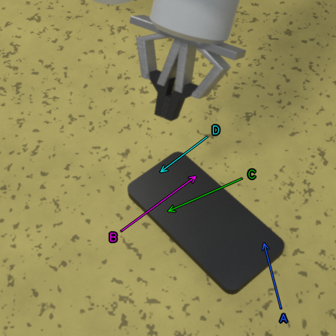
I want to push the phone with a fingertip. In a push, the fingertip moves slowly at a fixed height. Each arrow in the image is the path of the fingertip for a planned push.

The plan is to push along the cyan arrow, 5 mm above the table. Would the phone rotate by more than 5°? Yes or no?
Yes
